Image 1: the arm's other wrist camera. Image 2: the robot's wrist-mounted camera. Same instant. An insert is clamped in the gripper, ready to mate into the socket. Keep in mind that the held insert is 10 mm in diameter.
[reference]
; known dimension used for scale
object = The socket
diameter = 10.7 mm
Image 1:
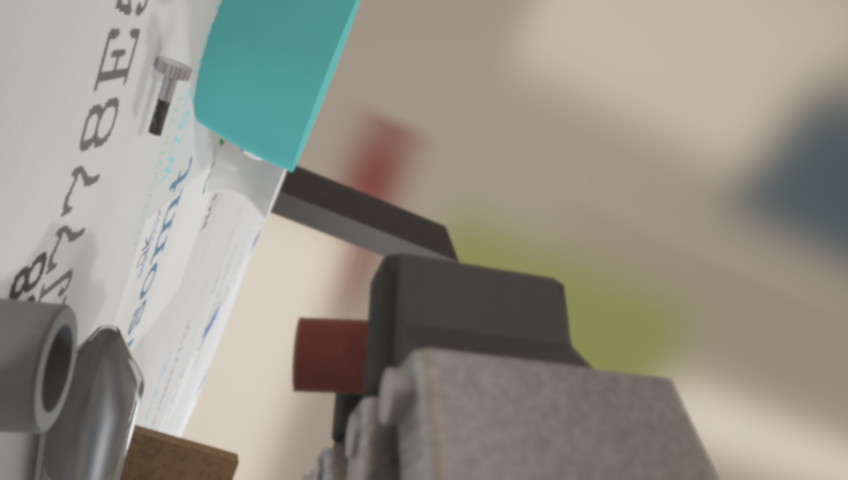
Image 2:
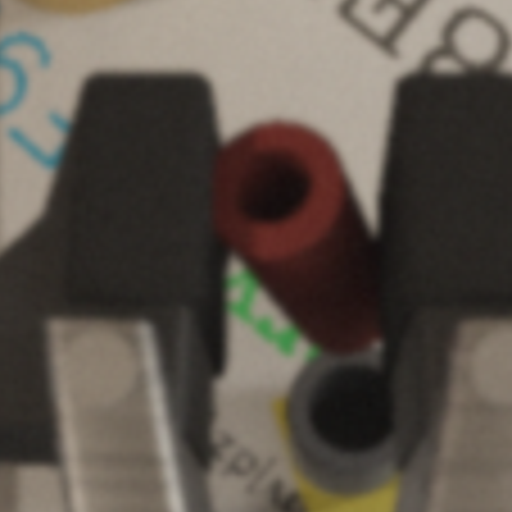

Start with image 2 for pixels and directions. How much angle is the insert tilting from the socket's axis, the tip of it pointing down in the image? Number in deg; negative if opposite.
-2
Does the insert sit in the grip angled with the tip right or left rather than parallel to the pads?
Right
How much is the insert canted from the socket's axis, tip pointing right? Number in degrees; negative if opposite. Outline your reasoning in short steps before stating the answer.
Tip at (344, 302)
20 mm back along its center line: (297, 227)
If it were straight, that would be at (353, 217)
The difference has a component of 55.1 px left
At about 13.5 px/mm, that's 55.1 / 13.5 = 4.1 mm
Its tail end leans asin(4.1 / 20) = 12° that way, so its tip points right
Final answer: 12
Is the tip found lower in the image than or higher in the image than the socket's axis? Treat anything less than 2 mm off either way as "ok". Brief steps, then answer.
Tip at (344, 302), socket at (354, 407)
Gap along the axis ≈ 28.3 mm
Pushed straight in, it lands at (336, 379)
Its miss has a component of 28.8 px up in the image
Scale that way ≈ 8.51 px/mm
Offset = 28.8 / 8.51 = 3.4 mm
Final answer: Higher
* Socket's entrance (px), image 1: (58, 367)
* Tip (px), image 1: (297, 354)
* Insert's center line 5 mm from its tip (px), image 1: (334, 355)
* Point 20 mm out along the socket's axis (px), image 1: (229, 378)
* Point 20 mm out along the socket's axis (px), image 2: (362, 362)
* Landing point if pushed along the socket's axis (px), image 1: (62, 335)
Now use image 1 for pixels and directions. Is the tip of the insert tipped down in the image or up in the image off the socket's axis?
Down
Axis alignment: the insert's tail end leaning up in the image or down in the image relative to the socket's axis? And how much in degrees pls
Up, 2°
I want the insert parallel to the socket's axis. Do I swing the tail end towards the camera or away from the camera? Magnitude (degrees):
Away, 12°
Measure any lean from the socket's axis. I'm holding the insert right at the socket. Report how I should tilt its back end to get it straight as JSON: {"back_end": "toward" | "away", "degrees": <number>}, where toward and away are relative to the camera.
{"back_end": "away", "degrees": 12}
